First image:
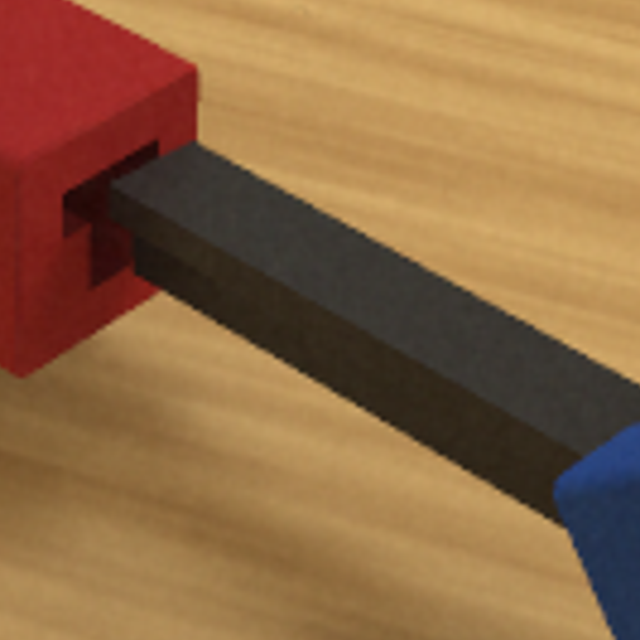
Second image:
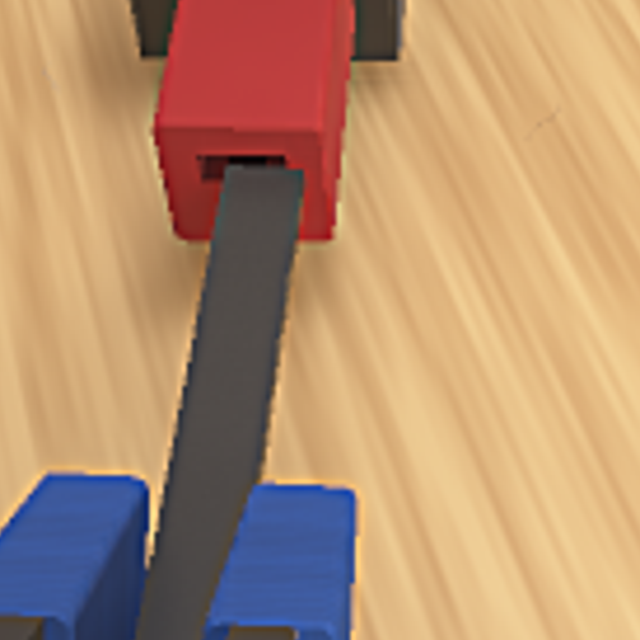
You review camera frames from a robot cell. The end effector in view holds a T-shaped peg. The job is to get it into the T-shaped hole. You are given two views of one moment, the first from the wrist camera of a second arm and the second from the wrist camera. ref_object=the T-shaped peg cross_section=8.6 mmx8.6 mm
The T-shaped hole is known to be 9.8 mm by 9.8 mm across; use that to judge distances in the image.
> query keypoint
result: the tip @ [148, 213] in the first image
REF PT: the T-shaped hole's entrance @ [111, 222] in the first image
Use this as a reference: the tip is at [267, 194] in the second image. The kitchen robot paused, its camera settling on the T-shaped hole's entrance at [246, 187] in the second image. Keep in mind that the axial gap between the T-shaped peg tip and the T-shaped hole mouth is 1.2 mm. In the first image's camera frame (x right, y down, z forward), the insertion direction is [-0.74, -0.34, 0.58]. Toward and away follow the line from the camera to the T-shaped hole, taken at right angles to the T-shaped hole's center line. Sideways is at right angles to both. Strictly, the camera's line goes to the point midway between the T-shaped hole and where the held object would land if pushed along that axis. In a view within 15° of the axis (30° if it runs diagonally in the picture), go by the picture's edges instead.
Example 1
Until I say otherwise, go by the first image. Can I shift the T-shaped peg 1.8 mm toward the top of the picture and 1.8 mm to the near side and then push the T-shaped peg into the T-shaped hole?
No. That move goes the wrong way. Turn the T-shaped peg 2° counterclockwise, as seen from its rear end. Move the T-shaped peg 1.8 mm toward the bottom of the picture and 1.8 mm to the near side. Then push it straight in.
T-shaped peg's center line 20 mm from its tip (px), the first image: [362, 335]
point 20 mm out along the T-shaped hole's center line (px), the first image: [327, 344]
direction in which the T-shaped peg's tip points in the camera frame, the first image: [-0.73, -0.34, 0.60]
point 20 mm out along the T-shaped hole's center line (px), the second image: [225, 324]
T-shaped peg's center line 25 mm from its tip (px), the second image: [238, 370]
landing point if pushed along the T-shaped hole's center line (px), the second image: [268, 187]
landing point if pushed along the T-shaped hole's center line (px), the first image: [136, 206]

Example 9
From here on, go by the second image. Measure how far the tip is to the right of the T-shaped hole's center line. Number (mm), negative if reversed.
2.5
